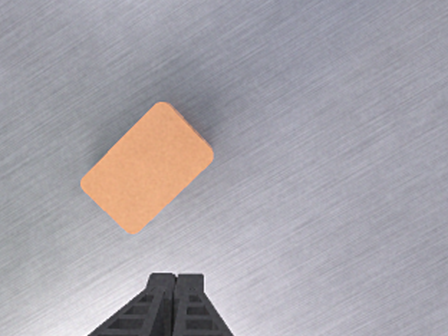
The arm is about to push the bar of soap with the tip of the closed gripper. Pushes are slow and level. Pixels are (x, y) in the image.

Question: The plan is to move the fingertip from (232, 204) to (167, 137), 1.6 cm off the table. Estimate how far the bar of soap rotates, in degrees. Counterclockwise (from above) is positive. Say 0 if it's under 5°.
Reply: 42
